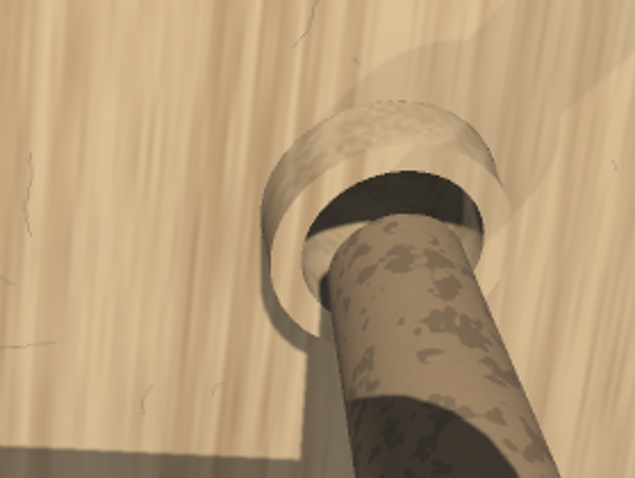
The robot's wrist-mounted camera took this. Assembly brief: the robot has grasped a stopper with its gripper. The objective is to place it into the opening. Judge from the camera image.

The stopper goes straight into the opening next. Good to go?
Yes. It's lined up and straight, so slide it straight in.
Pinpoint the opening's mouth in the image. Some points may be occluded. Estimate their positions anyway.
(393, 248)
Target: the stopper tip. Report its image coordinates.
(396, 271)
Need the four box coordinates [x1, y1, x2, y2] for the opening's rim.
[301, 171, 484, 324]
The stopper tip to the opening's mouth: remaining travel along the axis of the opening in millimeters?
2.0 mm
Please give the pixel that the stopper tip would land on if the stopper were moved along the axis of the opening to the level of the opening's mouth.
(390, 251)
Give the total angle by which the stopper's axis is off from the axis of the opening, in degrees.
0 deg
